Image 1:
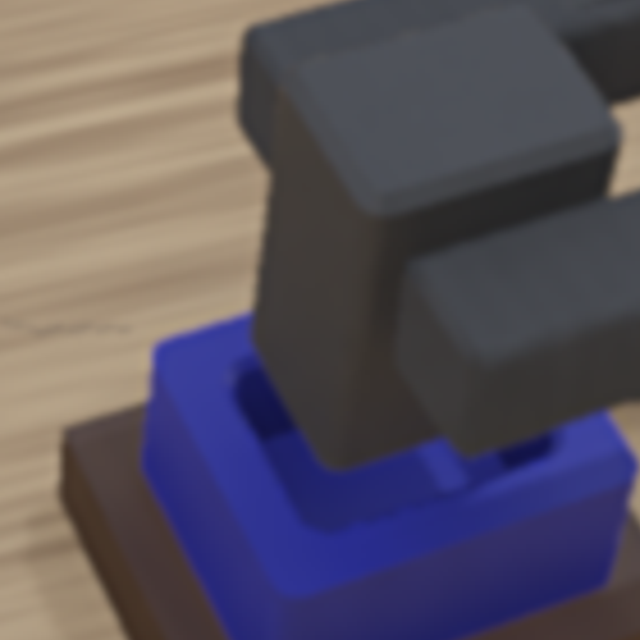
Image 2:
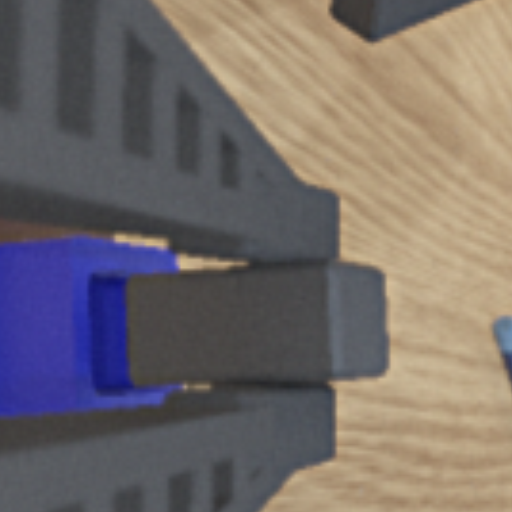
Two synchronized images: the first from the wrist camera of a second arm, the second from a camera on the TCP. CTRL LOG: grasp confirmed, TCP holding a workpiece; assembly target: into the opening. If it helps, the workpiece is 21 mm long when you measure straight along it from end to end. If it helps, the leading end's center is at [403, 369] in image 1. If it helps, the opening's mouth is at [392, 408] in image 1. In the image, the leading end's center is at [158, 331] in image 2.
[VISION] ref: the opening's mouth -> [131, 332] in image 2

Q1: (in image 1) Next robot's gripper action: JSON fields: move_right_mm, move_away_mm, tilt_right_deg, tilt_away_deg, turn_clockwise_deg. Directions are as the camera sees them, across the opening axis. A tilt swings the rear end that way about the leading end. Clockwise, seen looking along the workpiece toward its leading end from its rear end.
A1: {"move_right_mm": -0.2, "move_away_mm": -0.2, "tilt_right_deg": 0, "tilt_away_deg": 0, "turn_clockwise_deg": 0}
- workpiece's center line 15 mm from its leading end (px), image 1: [438, 180]
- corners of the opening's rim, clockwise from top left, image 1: [223, 372], [466, 294], [565, 445], [312, 532]
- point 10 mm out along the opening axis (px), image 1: [414, 288]
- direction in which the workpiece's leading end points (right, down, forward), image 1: [-0.07, 0.77, 0.63]
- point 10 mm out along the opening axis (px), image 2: [222, 327]
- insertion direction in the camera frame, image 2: [-0.88, 0.07, 0.48]
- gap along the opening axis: 3.2 mm
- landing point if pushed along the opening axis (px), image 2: [130, 332]
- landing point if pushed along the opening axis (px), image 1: [397, 407]
